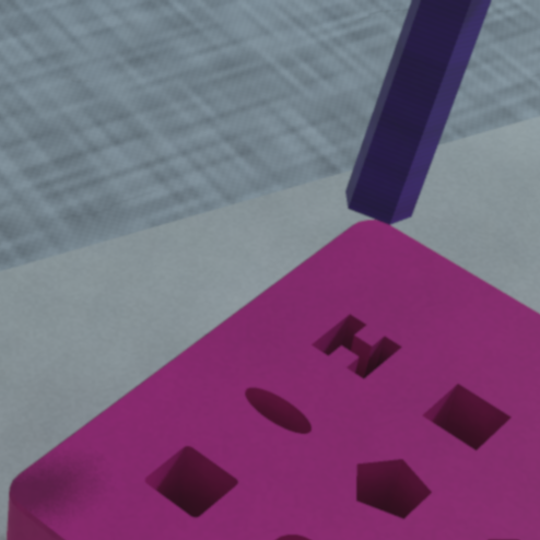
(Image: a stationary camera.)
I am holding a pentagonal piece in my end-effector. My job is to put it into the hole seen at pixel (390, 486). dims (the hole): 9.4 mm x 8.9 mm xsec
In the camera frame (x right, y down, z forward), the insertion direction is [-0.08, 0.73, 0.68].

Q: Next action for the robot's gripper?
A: Swing the pentagonal piece's upper end 5° left and 17° towards the camera, pivoting on its leading end. Shift the pentagonal piece 10 mm right and 13 mm towards the camera. Then slide it straight in.
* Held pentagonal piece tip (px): (375, 207)
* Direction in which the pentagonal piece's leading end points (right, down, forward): [-0.25, 0.86, 0.45]
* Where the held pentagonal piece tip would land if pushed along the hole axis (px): (332, 390)
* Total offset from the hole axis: 16 mm
